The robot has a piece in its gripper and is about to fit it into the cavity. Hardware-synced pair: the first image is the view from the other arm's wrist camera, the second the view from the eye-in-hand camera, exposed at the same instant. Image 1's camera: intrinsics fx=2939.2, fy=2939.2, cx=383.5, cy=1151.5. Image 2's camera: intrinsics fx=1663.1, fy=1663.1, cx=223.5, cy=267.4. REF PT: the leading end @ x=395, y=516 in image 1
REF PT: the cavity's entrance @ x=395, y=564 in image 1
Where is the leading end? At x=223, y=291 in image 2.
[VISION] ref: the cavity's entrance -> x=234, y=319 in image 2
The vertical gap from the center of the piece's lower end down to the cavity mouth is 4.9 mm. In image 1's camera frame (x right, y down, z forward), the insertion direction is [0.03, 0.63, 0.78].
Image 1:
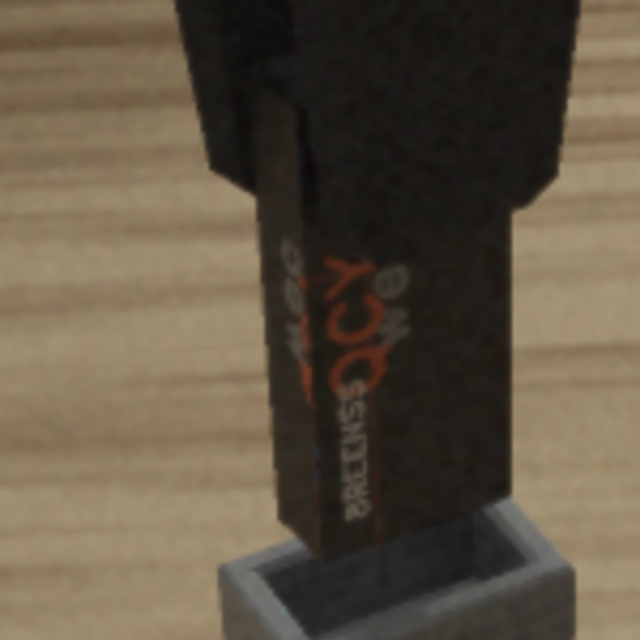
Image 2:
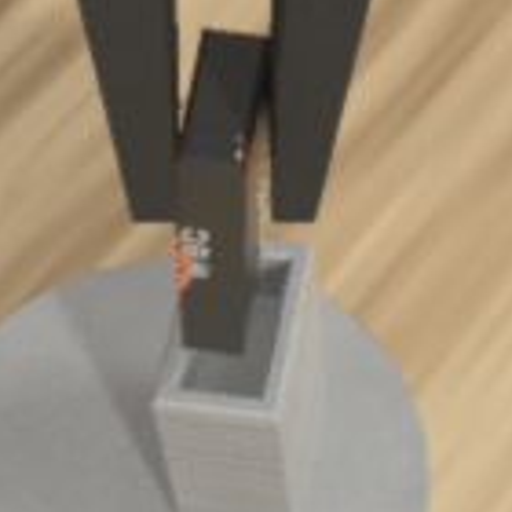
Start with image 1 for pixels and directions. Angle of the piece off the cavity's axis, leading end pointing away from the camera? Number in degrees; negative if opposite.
-6.6
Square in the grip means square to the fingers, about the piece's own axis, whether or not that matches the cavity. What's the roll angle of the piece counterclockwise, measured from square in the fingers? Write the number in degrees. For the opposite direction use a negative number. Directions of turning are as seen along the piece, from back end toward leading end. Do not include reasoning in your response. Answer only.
-8.9
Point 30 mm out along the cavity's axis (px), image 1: x=382, y=197
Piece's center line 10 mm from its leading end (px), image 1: x=391, y=389
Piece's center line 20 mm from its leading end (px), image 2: x=223, y=183
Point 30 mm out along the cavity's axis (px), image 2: x=206, y=140
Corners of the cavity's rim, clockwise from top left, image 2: x=211, y=248, x=288, y=257, x=259, y=395, x=177, y=385
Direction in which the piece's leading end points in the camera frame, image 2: [0.00, 0.52, 0.86]
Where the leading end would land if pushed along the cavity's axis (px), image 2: x=228, y=317
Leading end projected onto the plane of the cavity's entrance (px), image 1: x=397, y=571
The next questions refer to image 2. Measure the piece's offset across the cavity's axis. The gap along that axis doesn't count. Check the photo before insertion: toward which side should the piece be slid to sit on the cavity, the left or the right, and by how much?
The right, 0.6 mm
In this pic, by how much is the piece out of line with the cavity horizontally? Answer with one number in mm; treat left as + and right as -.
+0.6 mm
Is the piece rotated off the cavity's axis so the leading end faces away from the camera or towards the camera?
Away
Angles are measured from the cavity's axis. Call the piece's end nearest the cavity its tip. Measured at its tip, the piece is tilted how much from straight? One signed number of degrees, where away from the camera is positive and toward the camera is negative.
+4.7°
